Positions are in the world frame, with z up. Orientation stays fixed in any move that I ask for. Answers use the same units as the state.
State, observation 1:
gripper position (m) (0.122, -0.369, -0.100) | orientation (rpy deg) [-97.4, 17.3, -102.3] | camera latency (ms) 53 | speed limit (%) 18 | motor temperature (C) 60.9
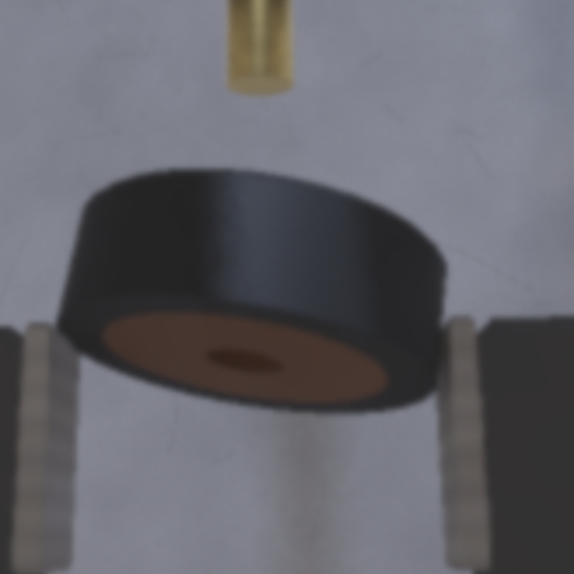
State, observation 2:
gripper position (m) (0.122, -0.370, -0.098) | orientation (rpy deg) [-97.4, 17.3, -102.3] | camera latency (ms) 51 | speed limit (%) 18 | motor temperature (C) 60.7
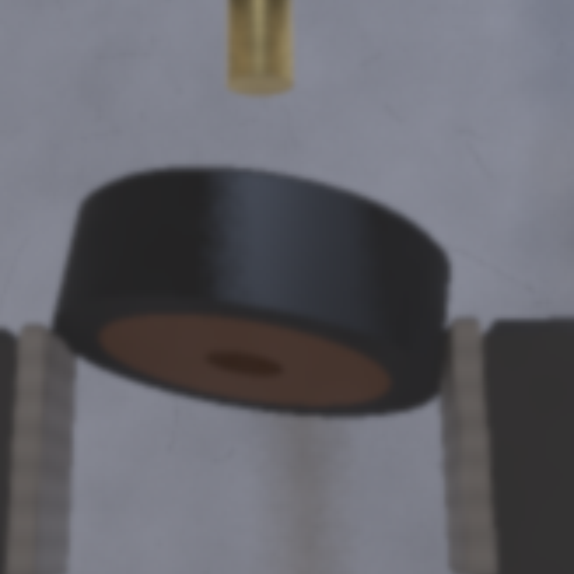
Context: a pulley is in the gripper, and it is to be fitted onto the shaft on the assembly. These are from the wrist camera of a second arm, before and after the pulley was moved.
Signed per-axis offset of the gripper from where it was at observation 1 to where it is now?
(0.000, -0.001, 0.002)
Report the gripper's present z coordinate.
-0.098 m
